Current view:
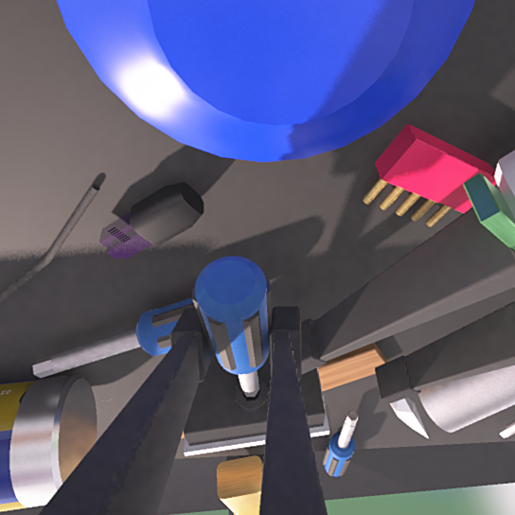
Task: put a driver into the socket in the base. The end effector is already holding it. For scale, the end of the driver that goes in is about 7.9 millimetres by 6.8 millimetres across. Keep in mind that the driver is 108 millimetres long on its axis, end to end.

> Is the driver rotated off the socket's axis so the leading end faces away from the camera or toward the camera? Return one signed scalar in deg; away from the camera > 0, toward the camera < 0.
9
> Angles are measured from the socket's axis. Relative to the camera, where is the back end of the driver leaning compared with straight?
Toward the camera
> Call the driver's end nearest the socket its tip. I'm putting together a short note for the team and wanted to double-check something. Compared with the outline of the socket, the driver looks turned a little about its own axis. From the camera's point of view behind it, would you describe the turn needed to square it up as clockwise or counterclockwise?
Counterclockwise
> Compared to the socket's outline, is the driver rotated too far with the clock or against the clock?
with
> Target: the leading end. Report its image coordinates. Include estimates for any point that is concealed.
(250, 389)
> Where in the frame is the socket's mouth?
(251, 392)
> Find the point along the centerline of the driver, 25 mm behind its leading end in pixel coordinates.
(247, 373)
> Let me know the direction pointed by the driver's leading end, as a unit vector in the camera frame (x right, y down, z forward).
[-0.04, 0.56, 0.83]
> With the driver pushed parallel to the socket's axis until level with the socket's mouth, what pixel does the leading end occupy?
(251, 390)
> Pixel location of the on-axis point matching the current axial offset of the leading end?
(251, 390)
